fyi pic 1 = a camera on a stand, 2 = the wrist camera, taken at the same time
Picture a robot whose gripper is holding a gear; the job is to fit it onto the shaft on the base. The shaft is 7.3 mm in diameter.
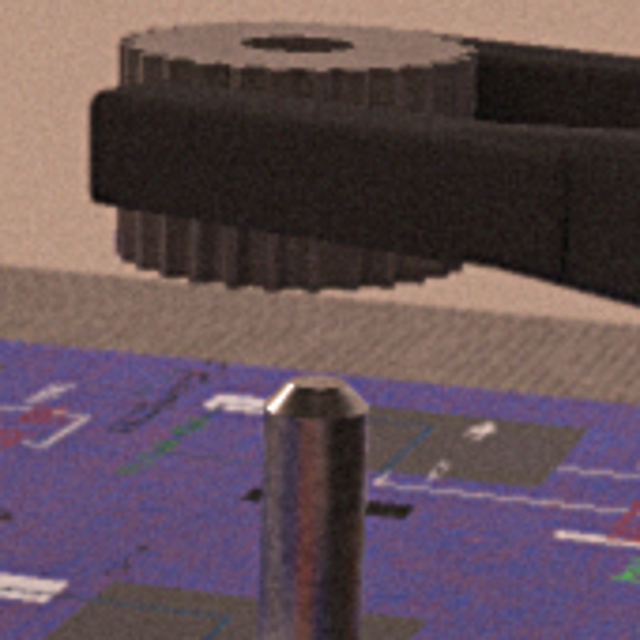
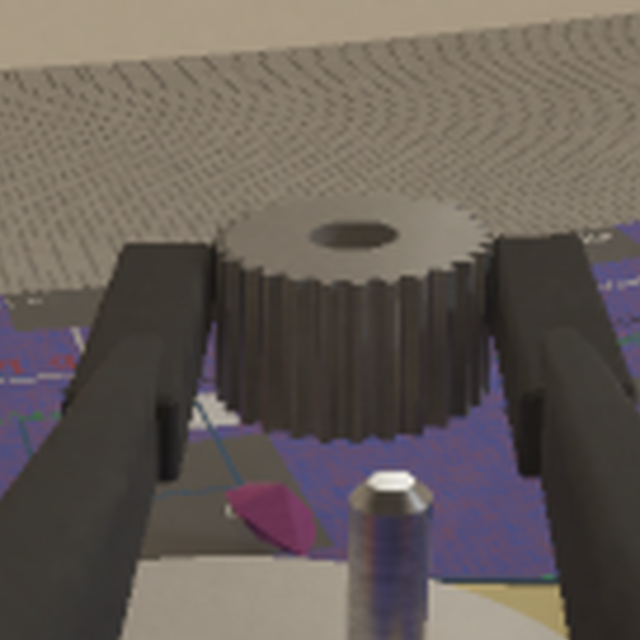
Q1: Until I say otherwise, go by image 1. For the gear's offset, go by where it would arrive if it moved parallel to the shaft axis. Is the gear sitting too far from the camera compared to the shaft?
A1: No
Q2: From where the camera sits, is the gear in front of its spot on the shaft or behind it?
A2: in front
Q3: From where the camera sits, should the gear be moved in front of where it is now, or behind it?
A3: behind
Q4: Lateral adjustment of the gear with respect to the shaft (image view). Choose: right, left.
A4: Right
